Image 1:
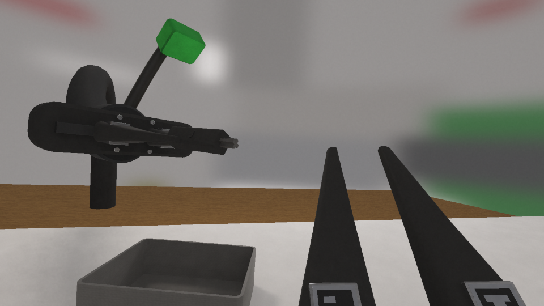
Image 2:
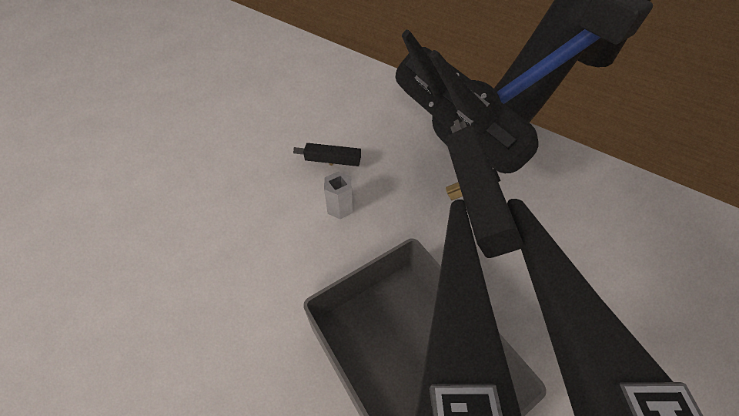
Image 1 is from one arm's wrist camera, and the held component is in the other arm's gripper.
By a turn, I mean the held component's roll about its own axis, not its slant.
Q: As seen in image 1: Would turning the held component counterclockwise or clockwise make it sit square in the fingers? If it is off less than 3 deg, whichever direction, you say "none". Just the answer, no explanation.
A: Counterclockwise

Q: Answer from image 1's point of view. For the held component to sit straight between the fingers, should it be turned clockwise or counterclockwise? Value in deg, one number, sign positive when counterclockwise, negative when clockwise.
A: 30

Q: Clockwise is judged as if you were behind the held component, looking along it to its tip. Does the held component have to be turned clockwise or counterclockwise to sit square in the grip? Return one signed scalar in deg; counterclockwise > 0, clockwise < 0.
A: -30

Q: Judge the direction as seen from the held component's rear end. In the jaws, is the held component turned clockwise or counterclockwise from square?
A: Counterclockwise
